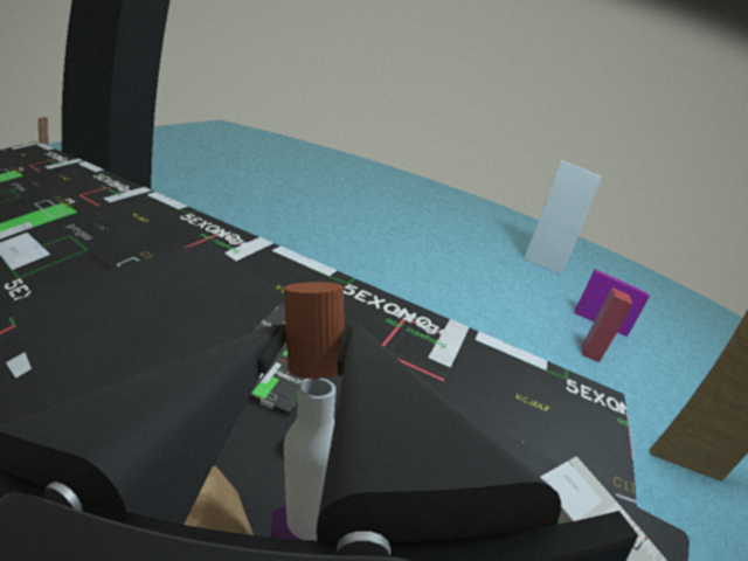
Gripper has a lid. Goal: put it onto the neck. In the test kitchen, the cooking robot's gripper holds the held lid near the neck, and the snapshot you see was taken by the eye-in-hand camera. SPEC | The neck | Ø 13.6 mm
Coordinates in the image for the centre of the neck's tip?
(316, 387)
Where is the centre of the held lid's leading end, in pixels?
(316, 368)
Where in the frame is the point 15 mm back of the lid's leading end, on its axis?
(314, 325)
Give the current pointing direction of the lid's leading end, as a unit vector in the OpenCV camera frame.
[0.00, 0.99, 0.17]
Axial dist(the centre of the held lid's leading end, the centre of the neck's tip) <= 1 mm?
no
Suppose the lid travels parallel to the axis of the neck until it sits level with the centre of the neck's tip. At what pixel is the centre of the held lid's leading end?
(315, 393)
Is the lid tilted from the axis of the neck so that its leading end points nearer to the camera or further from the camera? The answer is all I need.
nearer
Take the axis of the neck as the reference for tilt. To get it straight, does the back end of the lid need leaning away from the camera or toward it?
Toward the camera
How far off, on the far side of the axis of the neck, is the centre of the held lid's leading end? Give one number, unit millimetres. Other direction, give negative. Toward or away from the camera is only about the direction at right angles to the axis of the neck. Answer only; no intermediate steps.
-4.0
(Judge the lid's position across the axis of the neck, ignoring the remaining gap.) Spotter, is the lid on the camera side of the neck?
Yes
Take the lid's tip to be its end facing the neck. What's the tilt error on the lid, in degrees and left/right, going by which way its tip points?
4° right
